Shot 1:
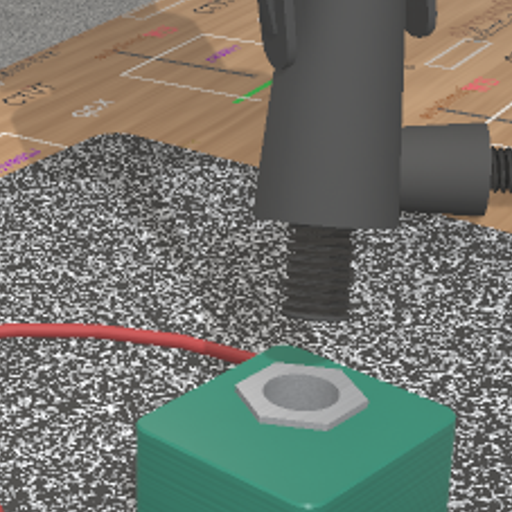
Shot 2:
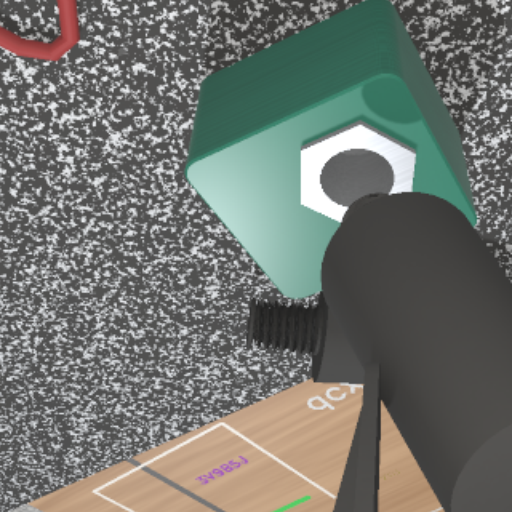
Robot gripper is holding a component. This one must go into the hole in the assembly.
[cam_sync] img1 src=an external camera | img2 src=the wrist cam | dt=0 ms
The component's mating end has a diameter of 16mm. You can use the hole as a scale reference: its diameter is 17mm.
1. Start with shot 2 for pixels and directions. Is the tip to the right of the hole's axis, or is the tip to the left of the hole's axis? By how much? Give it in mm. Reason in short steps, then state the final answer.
Tip at (375, 226), hole at (357, 179)
Gap along the axis ≈ 18.0 mm
Pushed straight in, it lands at (371, 175)
Its miss has a component of 14.1 px to the right
Scale that way ≈ 4.39 px/mm
Offset = 14.1 / 4.39 = 3.2 mm
Final answer: 3.2 mm right
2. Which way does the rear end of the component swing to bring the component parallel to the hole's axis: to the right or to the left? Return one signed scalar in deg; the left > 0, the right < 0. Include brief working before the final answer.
Tip at (375, 226)
50 mm back along its center line: (449, 345)
If it were straight, that would be at (389, 415)
The difference has a component of 62.5 px to the right
At about 6.0 px/mm, that's 62.5 / 6.0 = 10.4 mm
Its rear end leans asin(10.4 / 50) = 12° that way, so its tip points to the left
Final answer: 12
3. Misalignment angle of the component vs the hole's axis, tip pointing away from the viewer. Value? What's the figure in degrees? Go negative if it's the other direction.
16
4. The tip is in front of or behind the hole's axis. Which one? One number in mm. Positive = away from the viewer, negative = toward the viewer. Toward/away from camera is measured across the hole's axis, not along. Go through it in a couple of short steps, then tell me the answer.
Shot 2: tip at (375, 226), hole at (357, 179)
Shot 1: tip at (315, 317), hole at (301, 392)
Let g be the gap along the axis, d the offset away from shot 2's camera, and s the offset to the right in shot 2
s ≈ 3.2 mm
In shot 2 it looks 10.1 mm out along the axis: 0.6 g + 0.8 d - 0.01 s = 10.1
In shot 1 it looks 16.8 mm out along the axis: 0.87 g - 0.43 d + 0.24 s = 16.8
Solving: g = 18.0 mm, d = -0.8 mm
Final answer: -0.8
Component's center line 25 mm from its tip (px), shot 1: (325, 205)
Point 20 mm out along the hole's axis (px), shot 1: (304, 313)
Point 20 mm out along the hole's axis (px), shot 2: (360, 236)
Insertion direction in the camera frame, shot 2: [-0.08, -0.69, 0.72]
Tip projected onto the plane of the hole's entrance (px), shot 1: (311, 387)
